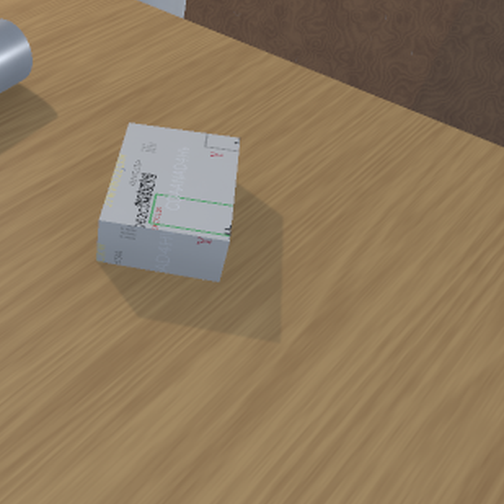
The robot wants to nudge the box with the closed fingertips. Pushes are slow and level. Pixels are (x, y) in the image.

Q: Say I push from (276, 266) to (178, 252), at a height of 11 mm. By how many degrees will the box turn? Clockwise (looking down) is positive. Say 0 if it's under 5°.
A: 25
